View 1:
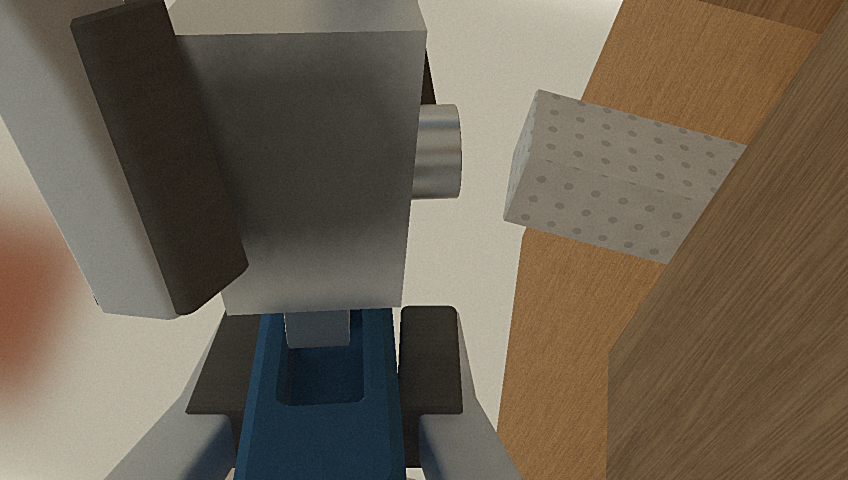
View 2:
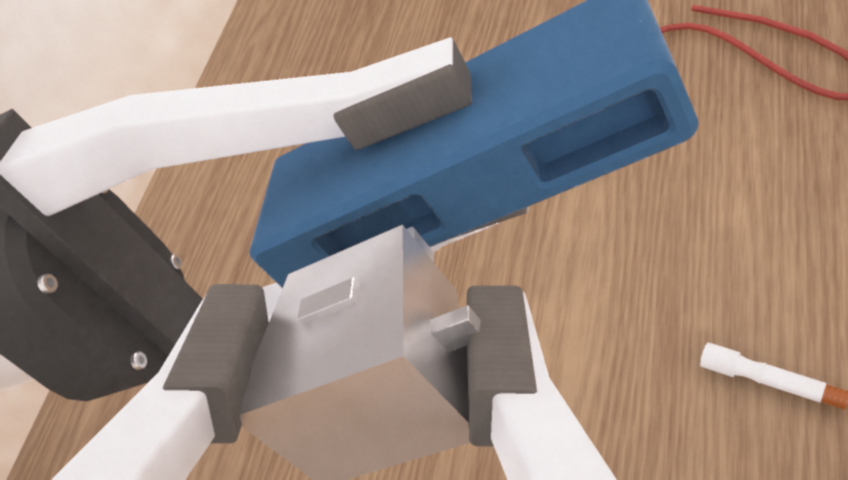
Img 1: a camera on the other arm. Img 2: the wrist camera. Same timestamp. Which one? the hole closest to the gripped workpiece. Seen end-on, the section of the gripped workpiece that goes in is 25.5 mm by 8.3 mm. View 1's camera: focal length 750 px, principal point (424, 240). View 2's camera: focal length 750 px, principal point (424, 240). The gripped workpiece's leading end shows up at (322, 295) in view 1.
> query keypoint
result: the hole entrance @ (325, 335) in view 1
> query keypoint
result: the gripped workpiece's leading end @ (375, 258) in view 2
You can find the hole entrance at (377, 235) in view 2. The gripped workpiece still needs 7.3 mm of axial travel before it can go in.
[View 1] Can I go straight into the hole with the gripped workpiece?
Yes. It's lined up and straight, so guide it straight in.
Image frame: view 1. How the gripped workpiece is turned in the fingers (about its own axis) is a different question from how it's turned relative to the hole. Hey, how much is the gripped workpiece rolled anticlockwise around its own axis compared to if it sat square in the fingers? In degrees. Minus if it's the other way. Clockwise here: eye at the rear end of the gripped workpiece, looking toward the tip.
+29.8
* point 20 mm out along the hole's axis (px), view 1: (316, 220)
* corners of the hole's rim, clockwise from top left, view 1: (294, 285), (361, 282), (364, 396), (281, 401)
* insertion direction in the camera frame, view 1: [0.00, 0.86, 0.50]
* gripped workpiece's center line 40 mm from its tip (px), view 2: (360, 413)
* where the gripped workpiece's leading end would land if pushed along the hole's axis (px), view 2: (377, 235)
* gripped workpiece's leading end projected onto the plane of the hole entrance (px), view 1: (325, 335)
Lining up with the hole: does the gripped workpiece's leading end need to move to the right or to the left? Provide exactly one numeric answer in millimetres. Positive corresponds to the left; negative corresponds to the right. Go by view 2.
0.0
